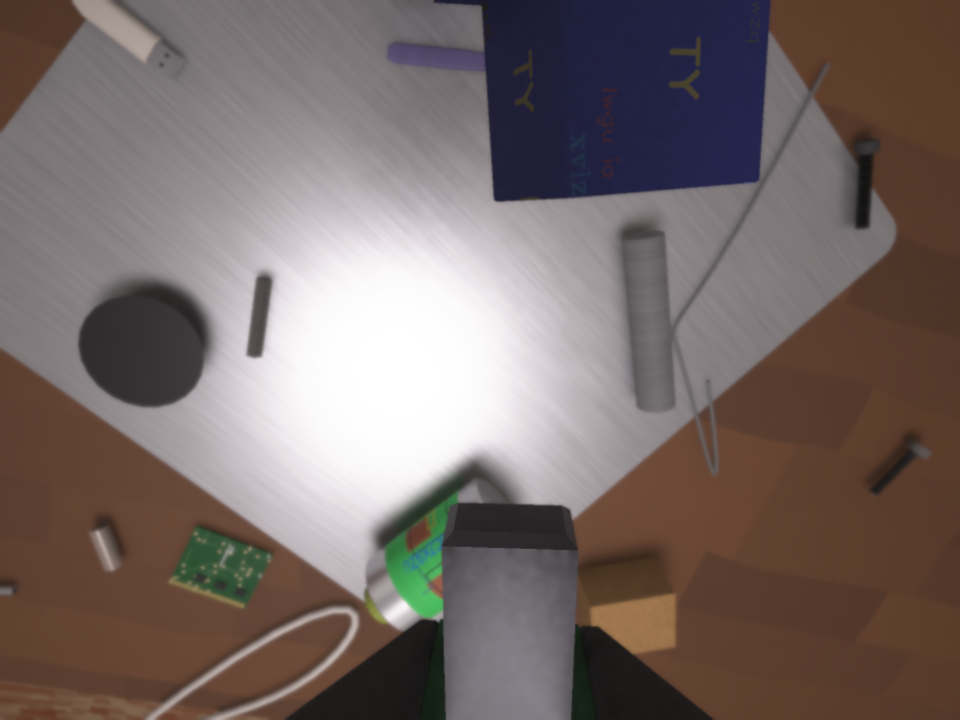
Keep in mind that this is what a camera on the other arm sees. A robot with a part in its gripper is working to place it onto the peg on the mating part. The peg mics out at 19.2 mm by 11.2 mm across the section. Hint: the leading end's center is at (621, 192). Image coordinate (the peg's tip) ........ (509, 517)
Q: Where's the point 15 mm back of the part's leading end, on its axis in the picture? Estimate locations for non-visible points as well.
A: (621, 43)
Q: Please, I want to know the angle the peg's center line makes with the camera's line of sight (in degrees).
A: 59.3 deg
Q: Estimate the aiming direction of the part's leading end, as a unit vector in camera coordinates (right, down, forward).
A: [0.07, 0.96, 0.28]
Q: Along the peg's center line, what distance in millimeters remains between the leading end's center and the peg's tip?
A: 46 mm
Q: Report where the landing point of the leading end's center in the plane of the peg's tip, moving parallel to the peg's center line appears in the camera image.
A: (600, 554)
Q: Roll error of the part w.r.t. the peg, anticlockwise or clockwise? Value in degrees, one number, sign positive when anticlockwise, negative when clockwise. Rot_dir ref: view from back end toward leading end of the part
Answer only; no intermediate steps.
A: 27.8
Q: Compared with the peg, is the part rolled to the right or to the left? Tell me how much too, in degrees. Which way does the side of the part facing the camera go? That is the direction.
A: right, 27.8 deg
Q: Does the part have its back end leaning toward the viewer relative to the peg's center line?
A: yes
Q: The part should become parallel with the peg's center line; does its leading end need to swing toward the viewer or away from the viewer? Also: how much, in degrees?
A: toward, 1.6 deg
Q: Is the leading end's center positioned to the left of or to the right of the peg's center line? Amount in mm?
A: right, 13 mm
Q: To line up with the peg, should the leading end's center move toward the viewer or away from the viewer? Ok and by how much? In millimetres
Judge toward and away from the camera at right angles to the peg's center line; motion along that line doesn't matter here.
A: away, 8 mm
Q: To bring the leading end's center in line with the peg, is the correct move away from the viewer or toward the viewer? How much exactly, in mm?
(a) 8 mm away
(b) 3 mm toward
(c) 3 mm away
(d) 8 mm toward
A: a
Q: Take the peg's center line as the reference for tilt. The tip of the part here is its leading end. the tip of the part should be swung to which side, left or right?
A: left
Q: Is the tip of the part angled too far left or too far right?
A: Too far right
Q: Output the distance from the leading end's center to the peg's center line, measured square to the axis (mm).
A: 15 mm
